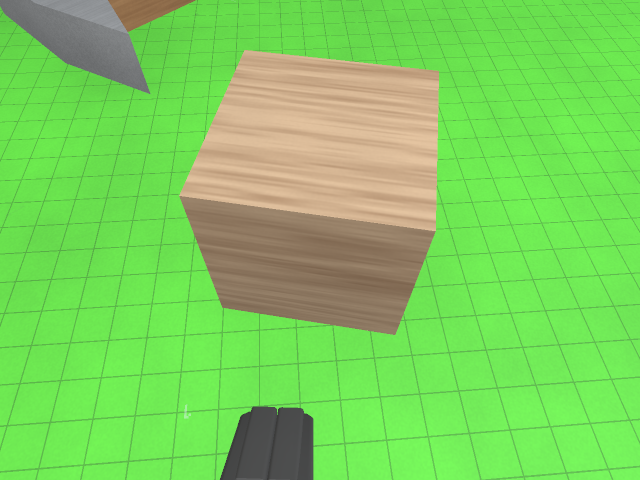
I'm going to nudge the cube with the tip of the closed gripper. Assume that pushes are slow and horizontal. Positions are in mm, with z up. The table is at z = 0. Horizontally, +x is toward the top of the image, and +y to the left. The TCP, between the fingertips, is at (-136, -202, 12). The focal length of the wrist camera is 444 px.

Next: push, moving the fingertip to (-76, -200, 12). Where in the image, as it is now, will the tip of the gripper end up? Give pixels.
(283, 226)

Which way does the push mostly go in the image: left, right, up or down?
up

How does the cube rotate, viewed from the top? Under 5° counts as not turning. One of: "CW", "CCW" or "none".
CW
